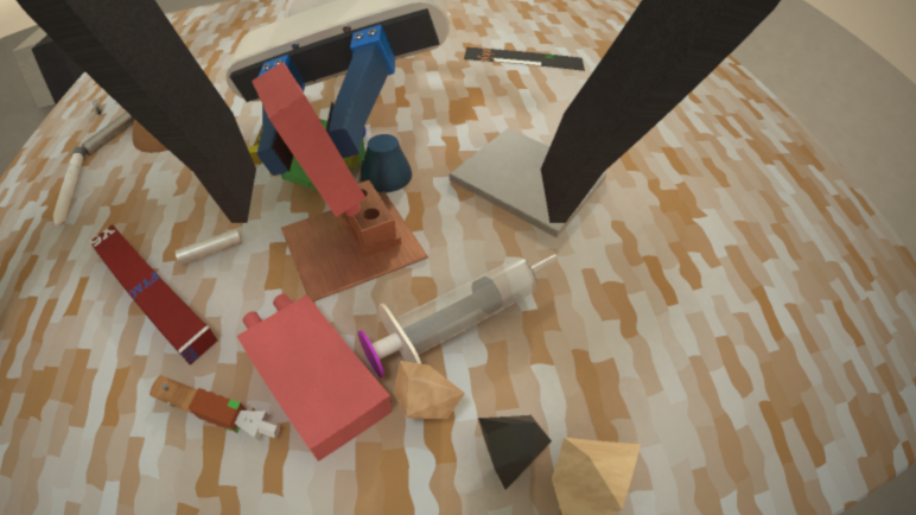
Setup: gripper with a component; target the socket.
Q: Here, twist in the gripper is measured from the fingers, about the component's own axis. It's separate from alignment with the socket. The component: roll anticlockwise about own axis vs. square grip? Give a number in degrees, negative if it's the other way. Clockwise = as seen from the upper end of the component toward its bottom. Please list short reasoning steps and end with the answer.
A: Across its bottom, its midline runs from [341, 204] to [354, 196]
Square in the fingers, that would run from [340, 202] to [354, 199]
So it's rolled about 28° anticlockwise
Final answer: 28

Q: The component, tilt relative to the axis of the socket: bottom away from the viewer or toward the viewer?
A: Away

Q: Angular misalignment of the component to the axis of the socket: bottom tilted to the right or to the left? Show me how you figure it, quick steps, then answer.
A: Bottom at [347, 200]
50 mm back along its center line: [306, 135]
If it were straight, that would be at [334, 123]
The difference has a component of 29.5 px to the left
At about 2.1 px/mm, that's 29.5 / 2.1 = 14.0 mm
Its upper end leans asin(14.0 / 50) = 16° that way, so its bottom points to the right
Final answer: Right

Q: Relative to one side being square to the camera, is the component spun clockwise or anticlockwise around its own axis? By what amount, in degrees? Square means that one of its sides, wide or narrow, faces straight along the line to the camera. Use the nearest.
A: 1° clockwise

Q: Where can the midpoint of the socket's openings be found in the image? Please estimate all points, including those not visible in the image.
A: [365, 203]

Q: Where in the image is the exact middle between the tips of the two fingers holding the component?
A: [306, 153]

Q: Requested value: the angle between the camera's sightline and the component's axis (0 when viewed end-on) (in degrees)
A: 48

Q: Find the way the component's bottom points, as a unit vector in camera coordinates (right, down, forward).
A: [0.33, 0.60, 0.73]

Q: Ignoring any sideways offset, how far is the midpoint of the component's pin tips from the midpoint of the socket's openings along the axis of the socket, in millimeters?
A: 6.0 mm

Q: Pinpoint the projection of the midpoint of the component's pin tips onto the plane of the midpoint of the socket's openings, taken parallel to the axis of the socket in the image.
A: [349, 208]
